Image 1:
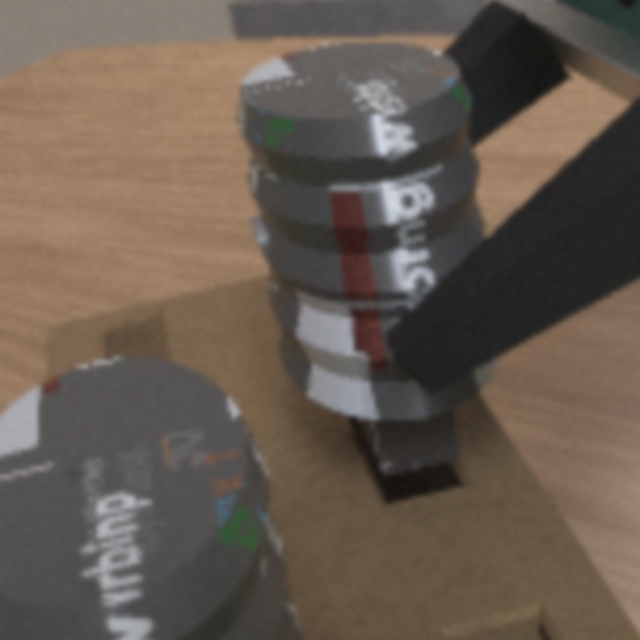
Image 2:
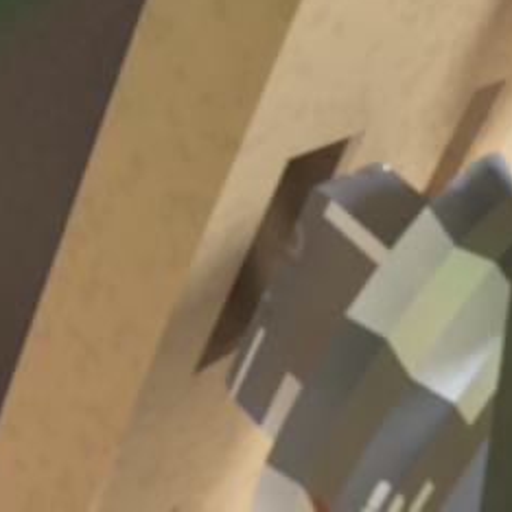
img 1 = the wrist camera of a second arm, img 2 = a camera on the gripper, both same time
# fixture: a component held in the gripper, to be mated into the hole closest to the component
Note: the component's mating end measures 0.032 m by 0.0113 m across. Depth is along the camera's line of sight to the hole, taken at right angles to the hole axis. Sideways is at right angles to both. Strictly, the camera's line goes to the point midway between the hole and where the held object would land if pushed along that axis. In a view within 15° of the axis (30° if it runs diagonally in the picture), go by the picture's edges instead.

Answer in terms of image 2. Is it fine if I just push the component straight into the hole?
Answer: Yes. It's lined up and straight, so guide it straight in.
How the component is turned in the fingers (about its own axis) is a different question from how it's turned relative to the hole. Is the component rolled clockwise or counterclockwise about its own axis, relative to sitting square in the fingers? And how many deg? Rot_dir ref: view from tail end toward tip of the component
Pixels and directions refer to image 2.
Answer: 0 degrees
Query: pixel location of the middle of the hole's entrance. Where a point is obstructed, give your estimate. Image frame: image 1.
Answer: (402, 445)
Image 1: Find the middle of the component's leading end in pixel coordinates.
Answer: (399, 425)
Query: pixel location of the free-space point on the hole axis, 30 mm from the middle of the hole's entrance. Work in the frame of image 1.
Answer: (373, 261)
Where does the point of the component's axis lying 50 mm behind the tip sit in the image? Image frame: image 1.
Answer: (350, 103)
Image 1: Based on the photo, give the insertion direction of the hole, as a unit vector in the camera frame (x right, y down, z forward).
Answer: [0.09, 0.84, 0.53]
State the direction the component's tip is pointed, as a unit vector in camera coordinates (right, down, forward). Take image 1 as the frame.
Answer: [0.09, 0.84, 0.53]
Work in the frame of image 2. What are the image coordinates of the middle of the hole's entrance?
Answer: (279, 252)
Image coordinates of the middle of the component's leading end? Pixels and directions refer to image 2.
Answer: (298, 270)
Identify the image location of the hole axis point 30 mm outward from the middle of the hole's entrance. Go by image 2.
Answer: (459, 423)
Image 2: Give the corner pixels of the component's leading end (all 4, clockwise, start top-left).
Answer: (312, 187), (373, 161), (287, 339), (224, 379)
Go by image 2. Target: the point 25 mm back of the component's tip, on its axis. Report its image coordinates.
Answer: (449, 414)
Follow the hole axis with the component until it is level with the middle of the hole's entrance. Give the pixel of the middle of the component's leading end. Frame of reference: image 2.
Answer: (279, 252)
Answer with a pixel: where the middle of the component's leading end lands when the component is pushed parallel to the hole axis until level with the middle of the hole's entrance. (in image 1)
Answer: (402, 445)
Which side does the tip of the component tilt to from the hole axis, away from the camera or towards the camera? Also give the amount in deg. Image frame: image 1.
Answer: 0 degrees
